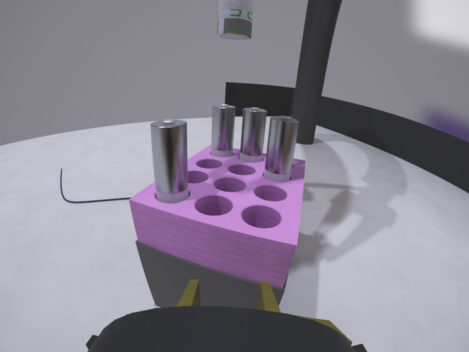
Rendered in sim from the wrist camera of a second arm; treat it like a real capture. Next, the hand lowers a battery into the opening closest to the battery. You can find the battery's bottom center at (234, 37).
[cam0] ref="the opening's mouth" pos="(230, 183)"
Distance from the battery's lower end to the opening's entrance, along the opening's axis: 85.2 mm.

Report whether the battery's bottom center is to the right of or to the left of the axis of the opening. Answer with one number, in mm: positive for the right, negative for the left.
-2.7
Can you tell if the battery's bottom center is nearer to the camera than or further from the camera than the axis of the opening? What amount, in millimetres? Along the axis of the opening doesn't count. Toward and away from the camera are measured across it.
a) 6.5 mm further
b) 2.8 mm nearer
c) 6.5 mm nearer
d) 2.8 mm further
d
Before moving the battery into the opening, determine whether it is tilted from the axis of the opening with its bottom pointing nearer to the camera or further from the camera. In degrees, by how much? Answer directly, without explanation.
0 degrees
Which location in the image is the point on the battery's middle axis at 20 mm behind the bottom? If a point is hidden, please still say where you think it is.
(236, 3)
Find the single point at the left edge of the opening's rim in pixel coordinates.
(213, 182)
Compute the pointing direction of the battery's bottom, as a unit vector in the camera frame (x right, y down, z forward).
[-0.06, 0.90, 0.42]
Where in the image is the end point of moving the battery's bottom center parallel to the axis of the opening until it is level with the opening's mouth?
(225, 181)
